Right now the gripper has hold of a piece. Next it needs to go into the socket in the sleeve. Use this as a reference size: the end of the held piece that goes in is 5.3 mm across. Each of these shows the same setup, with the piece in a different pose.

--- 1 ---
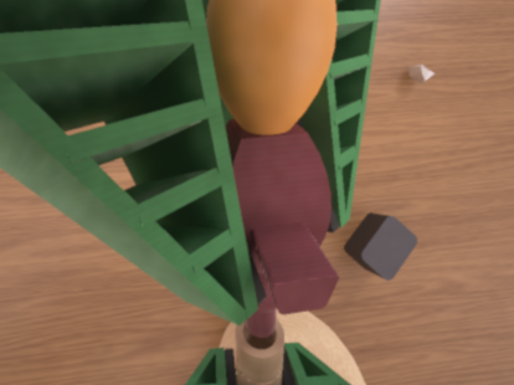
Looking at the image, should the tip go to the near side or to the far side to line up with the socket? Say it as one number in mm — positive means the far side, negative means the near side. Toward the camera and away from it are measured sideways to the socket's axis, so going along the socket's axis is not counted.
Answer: 0.2
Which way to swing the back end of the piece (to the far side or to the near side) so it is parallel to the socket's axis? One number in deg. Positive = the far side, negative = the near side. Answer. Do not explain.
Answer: -0.1
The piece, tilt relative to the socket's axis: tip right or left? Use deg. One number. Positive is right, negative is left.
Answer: 0.0
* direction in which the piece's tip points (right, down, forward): [0.04, 0.92, 0.39]
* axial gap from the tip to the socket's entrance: 2.7 mm

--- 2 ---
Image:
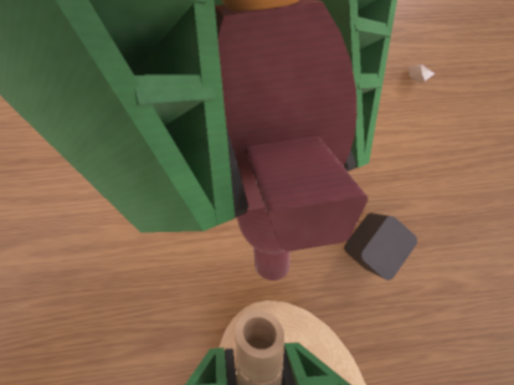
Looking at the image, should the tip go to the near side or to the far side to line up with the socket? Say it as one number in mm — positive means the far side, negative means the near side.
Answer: 1.0
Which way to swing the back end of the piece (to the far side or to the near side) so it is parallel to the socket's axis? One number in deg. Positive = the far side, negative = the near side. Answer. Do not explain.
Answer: 8.6
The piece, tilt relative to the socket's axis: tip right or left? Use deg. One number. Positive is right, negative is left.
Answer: 3.1
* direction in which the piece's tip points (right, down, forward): [0.12, 0.85, 0.51]
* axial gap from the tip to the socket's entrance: 17.1 mm

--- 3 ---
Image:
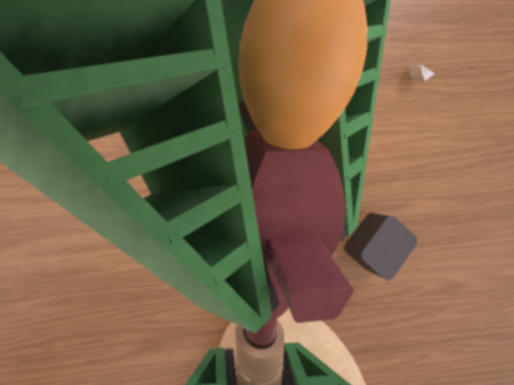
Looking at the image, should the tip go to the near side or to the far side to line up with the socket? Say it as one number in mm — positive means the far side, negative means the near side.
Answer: 0.0
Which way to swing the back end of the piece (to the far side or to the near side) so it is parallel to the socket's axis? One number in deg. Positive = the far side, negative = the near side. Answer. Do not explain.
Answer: -1.8
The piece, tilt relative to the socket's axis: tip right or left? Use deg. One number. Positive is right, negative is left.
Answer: -4.5
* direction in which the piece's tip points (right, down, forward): [-0.04, 0.93, 0.38]
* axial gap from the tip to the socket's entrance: 0.4 mm

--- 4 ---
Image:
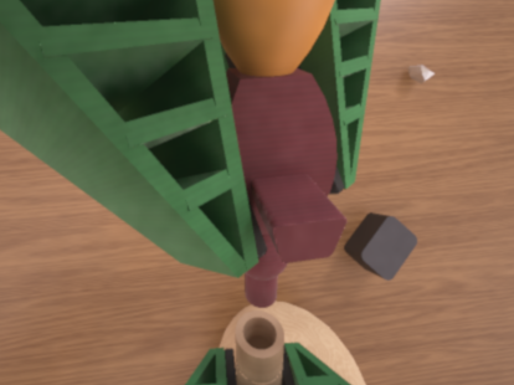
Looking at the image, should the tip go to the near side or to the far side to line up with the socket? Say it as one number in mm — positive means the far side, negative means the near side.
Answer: 0.0
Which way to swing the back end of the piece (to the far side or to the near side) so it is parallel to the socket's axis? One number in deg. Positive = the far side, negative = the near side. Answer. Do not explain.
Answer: 0.0
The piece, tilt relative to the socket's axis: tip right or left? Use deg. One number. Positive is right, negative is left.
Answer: 0.0
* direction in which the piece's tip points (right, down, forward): [0.04, 0.92, 0.39]
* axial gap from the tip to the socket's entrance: 9.5 mm

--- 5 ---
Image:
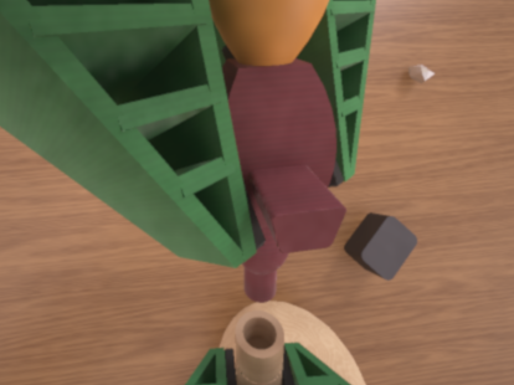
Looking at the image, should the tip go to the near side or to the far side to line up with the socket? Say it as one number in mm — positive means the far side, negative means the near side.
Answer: 0.0
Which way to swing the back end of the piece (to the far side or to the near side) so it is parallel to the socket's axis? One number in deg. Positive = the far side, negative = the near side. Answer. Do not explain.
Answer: 0.0
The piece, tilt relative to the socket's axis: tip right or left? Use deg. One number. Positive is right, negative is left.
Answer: 0.0
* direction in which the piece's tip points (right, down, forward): [0.04, 0.92, 0.39]
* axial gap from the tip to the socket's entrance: 10.6 mm

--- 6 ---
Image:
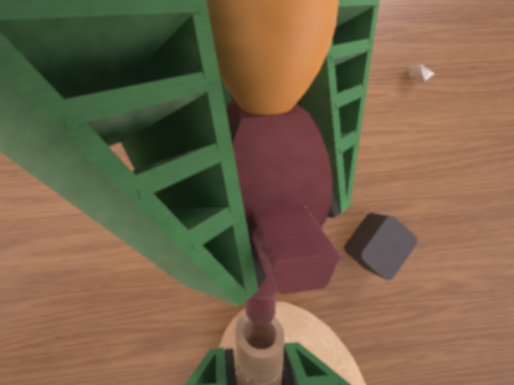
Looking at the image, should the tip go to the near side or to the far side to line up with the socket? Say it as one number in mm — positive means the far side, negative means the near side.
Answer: -0.4
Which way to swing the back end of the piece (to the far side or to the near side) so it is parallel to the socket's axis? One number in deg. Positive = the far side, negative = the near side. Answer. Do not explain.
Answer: 0.1
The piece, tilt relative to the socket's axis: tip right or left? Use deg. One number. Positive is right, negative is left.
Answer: -0.1
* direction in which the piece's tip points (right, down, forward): [0.04, 0.92, 0.39]
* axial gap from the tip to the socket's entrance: 5.0 mm
